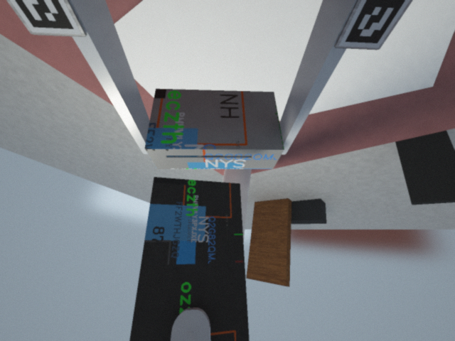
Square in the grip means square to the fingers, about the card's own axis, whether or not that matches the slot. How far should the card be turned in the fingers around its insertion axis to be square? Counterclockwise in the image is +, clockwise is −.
12°
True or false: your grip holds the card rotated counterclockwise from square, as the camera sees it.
False
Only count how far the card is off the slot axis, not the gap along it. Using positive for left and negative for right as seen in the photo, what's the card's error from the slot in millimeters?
+6.4 mm
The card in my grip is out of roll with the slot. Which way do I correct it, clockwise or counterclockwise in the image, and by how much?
Counterclockwise, by 12°.
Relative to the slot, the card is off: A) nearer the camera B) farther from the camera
B
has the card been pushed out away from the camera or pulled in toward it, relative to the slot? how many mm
pushed out away from the camera, 5.0 mm
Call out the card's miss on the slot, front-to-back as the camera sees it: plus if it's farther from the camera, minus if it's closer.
+5.0 mm
